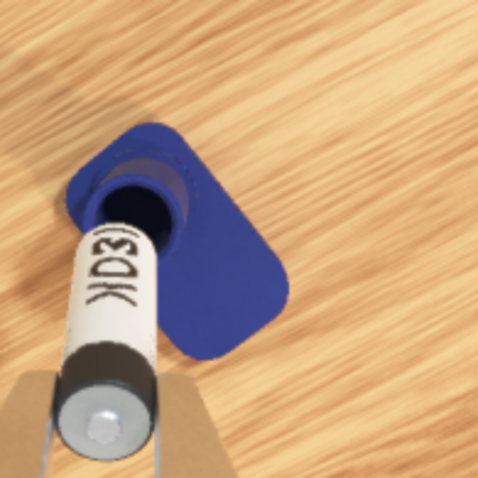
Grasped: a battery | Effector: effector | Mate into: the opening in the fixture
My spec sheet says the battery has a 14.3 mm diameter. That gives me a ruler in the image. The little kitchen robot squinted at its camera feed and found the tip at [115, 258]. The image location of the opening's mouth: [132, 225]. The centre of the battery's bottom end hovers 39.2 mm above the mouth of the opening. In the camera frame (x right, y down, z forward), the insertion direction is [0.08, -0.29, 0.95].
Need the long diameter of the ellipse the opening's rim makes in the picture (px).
79 px
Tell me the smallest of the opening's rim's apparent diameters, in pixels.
77 px
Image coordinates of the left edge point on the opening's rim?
[93, 224]
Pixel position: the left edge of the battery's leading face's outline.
[75, 259]
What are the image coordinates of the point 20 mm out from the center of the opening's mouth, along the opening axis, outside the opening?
[124, 241]
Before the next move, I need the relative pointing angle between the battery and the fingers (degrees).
5 degrees
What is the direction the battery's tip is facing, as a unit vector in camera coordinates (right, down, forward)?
[0.02, -0.55, 0.83]
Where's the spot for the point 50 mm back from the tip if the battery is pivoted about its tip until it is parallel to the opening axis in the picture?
[80, 329]
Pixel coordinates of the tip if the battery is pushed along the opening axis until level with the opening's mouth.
[132, 223]
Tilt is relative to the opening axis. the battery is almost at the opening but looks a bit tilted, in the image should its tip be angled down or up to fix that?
its tip should be angled down.
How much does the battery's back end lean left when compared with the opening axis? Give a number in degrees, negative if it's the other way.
-3
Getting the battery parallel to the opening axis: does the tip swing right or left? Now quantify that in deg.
Right, 3 degrees
